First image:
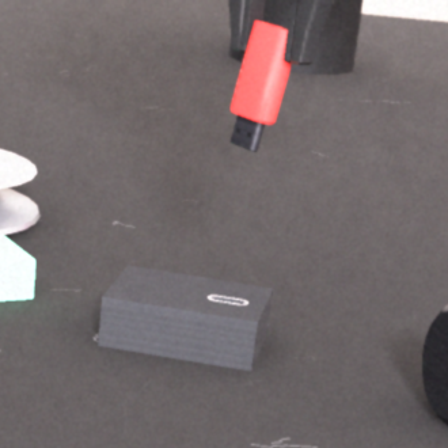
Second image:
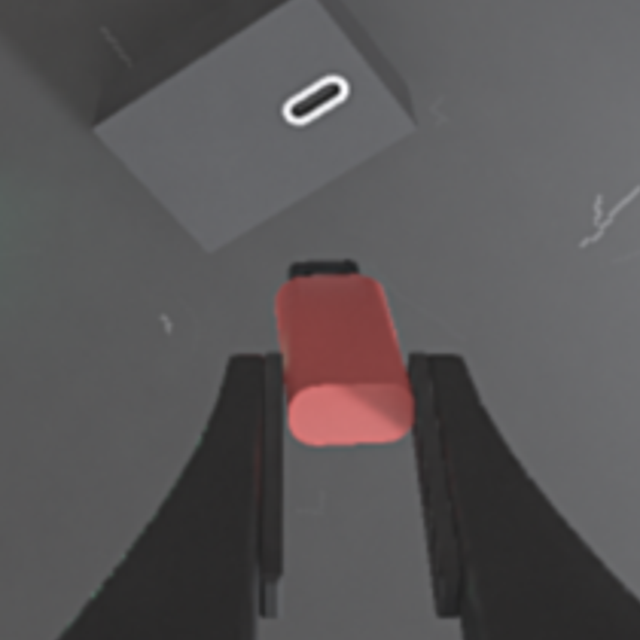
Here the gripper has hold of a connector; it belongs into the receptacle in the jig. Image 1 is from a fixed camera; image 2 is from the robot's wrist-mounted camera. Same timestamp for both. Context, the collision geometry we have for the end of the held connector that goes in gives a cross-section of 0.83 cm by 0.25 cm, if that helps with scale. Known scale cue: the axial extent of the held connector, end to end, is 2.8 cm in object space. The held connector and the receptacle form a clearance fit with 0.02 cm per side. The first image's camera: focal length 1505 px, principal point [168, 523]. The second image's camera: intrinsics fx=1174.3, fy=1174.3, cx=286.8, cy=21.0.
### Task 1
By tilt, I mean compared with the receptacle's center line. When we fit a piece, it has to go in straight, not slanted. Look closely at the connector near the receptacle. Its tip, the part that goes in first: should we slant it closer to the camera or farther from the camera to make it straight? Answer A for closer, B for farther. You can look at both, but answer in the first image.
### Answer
B
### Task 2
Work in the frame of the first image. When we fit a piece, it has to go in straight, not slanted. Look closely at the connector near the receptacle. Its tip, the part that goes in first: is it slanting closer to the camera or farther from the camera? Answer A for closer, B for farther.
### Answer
A
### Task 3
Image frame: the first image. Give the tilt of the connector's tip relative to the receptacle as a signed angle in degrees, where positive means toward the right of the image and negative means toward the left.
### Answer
-9°
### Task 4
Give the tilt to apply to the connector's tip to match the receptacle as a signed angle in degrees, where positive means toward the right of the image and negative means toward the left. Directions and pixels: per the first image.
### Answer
+9°
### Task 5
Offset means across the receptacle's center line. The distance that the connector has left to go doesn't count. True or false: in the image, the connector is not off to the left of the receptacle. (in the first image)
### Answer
False
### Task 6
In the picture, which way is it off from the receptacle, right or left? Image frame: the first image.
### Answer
left
